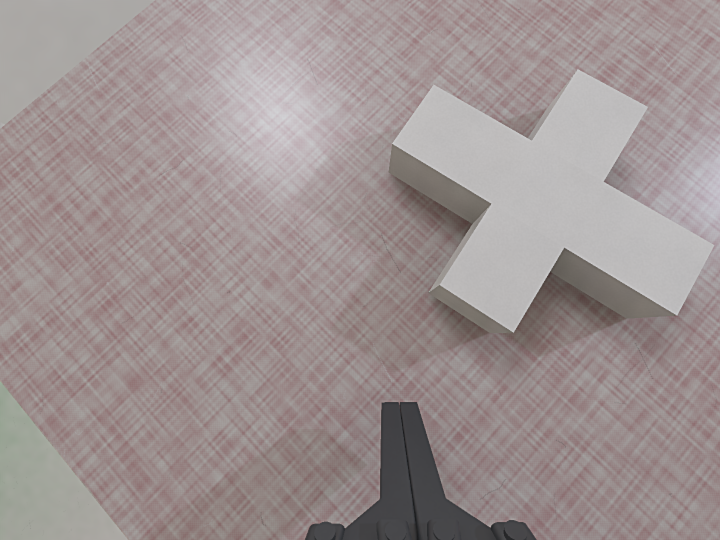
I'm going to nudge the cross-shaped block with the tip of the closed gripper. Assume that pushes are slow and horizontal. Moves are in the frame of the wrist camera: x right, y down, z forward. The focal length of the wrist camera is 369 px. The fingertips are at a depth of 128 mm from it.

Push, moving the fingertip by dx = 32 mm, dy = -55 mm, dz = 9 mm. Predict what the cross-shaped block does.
It slides along with almost no turn.

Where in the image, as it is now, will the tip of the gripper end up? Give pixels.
(482, 268)
